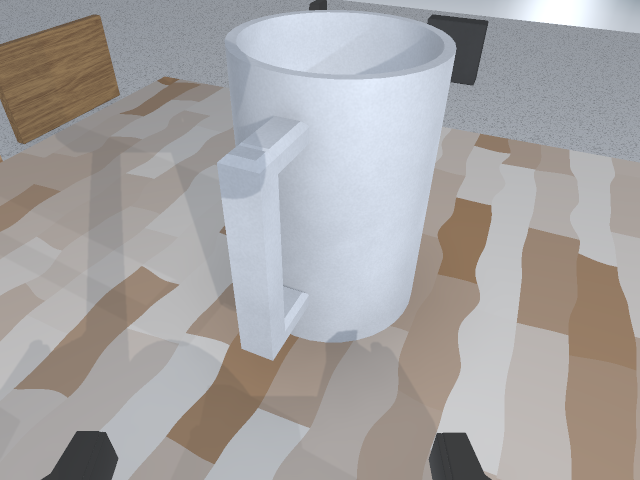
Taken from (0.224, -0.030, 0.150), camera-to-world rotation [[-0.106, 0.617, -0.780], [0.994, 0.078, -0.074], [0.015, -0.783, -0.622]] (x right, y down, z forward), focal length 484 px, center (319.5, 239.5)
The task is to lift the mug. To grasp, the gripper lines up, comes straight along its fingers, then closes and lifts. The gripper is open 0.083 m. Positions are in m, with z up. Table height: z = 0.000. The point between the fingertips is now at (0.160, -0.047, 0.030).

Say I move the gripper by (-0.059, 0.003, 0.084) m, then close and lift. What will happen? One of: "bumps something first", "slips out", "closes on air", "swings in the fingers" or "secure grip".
closes on air
